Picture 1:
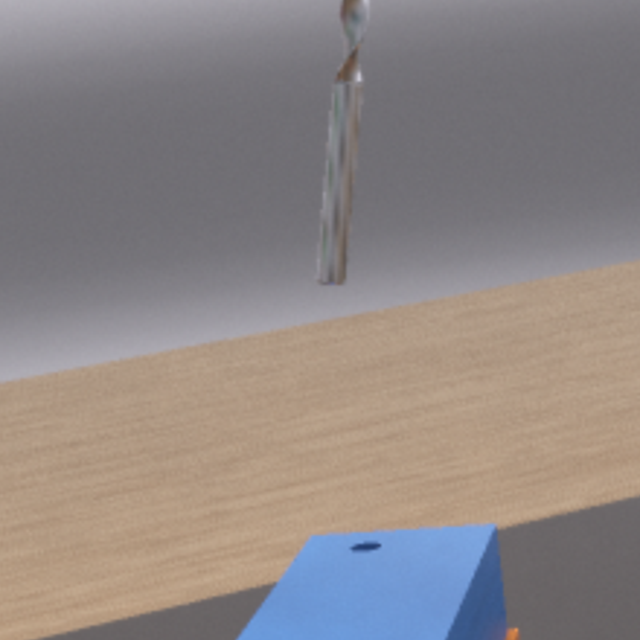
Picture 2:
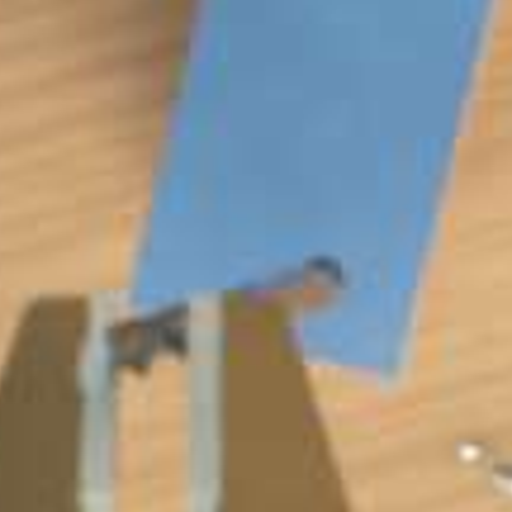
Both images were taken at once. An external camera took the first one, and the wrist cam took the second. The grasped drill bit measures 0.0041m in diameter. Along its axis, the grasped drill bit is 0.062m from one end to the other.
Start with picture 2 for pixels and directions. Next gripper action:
Tilt the grasped drill bit's rear end 12.4° to the right, pivoting on its leading end. Shift the grasped drill bit 2 mm toward the bottom of the picture. Then guide it straight in.
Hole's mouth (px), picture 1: (365, 547)
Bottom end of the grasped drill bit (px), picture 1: (330, 283)
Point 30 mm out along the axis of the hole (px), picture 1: (339, 346)
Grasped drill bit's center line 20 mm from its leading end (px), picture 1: (343, 138)
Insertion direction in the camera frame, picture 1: [0.12, 0.95, 0.28]
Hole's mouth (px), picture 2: (320, 280)
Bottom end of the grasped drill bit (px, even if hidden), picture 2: (318, 287)
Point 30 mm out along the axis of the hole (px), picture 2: (316, 301)
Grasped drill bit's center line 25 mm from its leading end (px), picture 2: (243, 312)
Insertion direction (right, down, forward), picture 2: [0.09, -0.04, 1.00]
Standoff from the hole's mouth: 39 mm
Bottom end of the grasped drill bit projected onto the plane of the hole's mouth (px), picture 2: (323, 262)
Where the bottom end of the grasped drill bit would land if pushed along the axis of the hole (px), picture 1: (364, 550)
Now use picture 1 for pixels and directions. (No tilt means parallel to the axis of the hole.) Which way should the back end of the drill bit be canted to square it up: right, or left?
It should be canted left.
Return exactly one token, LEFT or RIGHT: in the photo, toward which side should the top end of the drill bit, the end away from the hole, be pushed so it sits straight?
LEFT
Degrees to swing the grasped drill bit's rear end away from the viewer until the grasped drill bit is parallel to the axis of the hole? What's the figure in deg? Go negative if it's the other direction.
-1.2
